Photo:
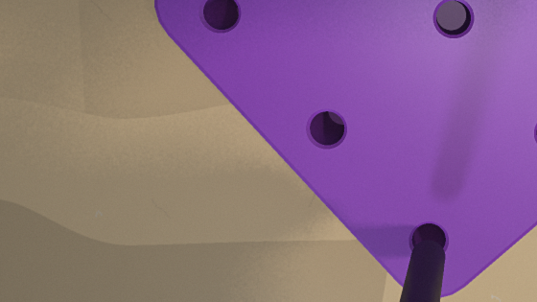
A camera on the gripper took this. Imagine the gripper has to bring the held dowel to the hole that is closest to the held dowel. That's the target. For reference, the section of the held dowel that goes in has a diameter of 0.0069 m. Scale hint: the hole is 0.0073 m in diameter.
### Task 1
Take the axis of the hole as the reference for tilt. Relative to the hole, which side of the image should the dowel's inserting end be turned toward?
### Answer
Left
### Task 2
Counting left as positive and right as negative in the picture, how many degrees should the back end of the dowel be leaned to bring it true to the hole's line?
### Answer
-3.9°
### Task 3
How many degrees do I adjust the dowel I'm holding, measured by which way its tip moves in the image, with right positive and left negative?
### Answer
-3.9°
